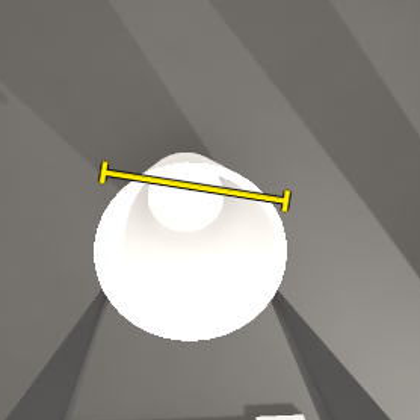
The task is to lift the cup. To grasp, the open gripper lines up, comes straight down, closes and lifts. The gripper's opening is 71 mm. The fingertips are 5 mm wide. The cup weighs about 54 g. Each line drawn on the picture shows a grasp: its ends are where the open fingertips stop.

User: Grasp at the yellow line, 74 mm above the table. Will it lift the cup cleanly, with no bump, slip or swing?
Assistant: No
